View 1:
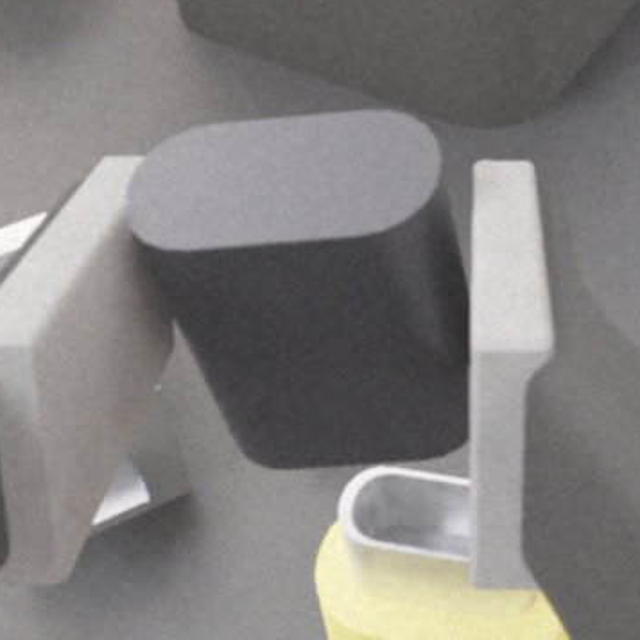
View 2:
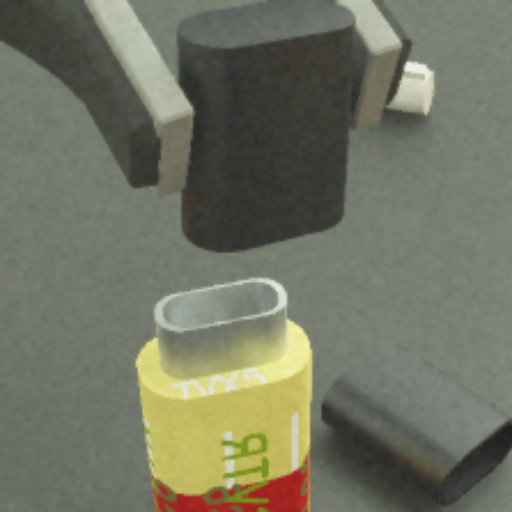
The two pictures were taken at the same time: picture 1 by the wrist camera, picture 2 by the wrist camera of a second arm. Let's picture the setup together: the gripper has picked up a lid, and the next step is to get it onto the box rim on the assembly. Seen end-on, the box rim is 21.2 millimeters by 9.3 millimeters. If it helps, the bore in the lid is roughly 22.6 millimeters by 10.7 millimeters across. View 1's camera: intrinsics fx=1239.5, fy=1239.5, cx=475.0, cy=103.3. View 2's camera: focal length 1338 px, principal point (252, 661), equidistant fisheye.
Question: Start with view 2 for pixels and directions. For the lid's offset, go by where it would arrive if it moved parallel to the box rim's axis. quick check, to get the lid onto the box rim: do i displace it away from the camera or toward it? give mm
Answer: toward the camera, 0.8 mm
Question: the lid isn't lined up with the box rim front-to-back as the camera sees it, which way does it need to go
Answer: forward, toward the camera
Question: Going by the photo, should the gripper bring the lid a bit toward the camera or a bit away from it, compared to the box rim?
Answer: A bit toward the camera, 0.8 mm.
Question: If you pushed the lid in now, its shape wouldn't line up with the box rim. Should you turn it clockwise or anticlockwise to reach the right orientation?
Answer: Turn it clockwise.
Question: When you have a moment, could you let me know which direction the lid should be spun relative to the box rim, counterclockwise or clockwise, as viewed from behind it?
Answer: Clockwise
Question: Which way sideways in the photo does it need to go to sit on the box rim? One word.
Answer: left
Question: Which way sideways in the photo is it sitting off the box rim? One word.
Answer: right
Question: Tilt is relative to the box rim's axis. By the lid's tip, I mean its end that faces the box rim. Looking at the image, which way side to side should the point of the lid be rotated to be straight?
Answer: Right
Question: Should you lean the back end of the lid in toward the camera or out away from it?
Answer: toward
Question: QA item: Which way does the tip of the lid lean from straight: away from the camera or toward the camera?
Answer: The tip leans 6.1° toward the camera.
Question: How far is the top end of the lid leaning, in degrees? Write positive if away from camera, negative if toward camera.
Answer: +6.1°
